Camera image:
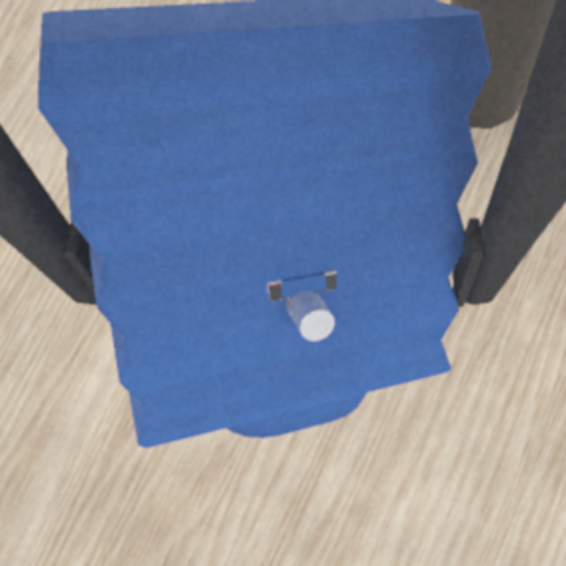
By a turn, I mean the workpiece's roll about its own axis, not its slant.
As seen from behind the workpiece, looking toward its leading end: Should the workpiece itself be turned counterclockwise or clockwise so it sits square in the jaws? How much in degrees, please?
Clockwise, 21.3 deg

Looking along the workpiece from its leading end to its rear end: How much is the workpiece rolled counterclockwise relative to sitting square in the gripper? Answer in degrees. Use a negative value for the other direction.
-21.3

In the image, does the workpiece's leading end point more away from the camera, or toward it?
Away

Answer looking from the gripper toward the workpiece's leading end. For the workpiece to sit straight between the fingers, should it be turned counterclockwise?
No
